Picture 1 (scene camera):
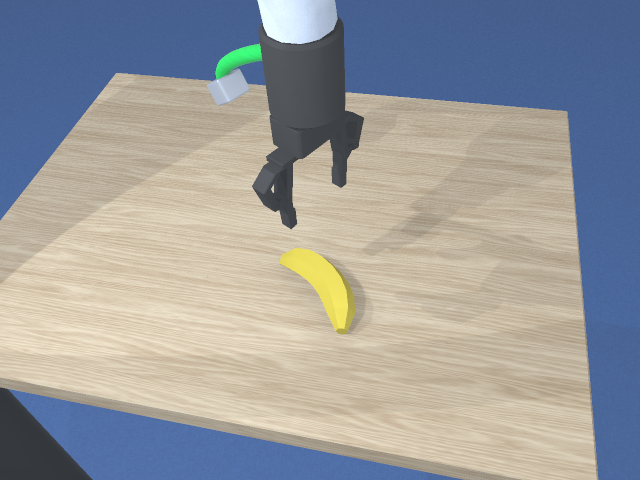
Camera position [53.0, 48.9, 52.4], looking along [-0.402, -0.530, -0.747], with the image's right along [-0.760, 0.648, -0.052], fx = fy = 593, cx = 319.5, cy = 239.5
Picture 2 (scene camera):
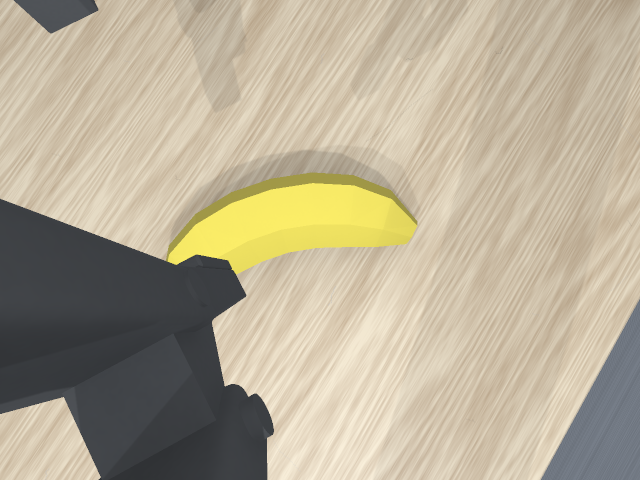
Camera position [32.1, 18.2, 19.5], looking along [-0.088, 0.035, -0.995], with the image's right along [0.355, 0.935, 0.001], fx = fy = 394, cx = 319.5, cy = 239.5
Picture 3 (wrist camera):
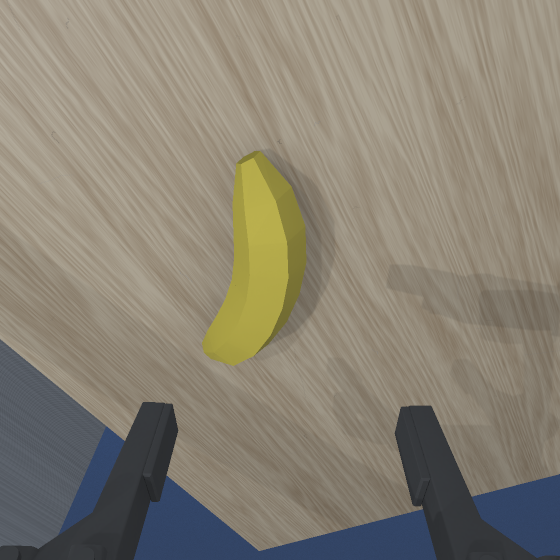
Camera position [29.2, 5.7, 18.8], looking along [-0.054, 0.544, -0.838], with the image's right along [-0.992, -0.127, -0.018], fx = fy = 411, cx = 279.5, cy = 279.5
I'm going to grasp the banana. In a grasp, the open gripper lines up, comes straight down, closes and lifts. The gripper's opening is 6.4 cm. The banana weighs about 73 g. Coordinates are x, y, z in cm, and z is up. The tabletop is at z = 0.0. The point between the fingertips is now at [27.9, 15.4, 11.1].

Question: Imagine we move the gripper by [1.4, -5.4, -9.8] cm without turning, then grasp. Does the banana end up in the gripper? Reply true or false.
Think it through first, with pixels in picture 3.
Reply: Open fingertips: [193, 135] and [348, 135]
Their height above the table: 1.3 cm
Way in: clear.
Between the pads: nothing. They close 0.6 cm to the side of it.
Answer: false

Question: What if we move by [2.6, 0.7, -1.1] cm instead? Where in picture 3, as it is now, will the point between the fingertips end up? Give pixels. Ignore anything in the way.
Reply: [201, 395]

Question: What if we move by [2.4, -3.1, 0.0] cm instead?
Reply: [206, 325]

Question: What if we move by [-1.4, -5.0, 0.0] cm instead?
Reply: [376, 278]

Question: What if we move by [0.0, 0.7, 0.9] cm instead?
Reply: [282, 461]

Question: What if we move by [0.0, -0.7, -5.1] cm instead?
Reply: [289, 296]

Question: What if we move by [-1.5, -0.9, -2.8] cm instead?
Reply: [333, 334]

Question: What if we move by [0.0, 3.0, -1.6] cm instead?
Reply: [275, 435]

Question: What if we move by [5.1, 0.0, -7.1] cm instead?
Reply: [169, 268]
